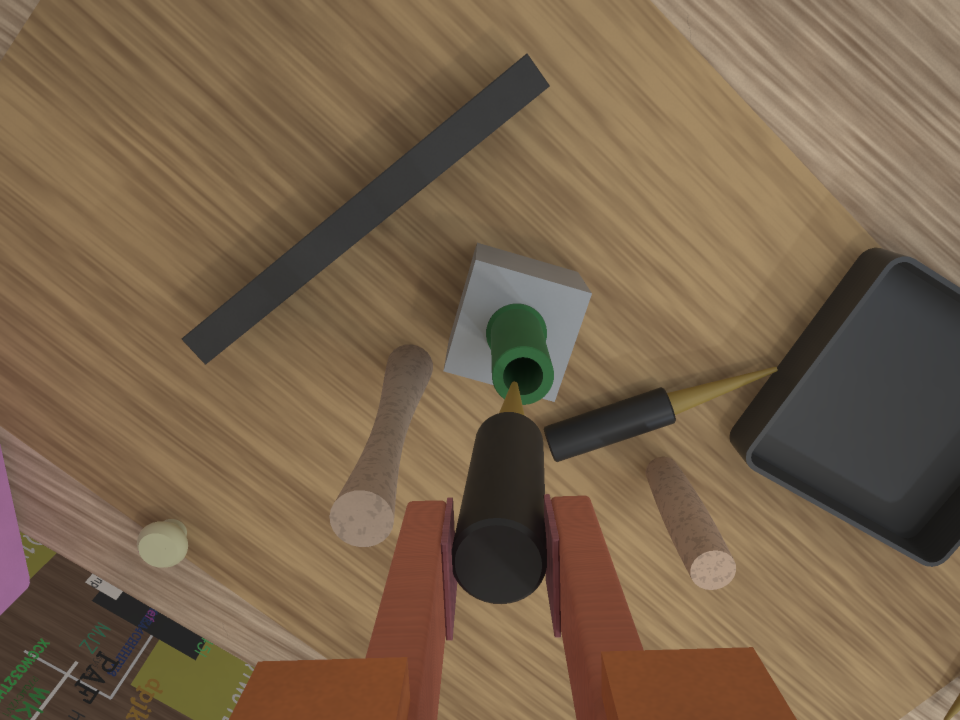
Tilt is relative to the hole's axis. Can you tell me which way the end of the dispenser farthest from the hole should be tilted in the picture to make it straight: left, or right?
Right
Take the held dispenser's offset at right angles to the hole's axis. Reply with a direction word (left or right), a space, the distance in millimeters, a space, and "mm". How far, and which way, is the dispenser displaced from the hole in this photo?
left 3 mm
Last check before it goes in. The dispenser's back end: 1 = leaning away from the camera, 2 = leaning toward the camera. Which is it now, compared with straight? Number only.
2
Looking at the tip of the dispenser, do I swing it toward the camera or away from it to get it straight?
Toward
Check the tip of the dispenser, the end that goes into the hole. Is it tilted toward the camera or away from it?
Away from it
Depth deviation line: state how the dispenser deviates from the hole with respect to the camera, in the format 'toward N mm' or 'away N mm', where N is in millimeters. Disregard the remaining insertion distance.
away 2 mm
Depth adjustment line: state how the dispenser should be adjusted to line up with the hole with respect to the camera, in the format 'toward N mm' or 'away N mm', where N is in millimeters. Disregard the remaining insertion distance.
toward 2 mm
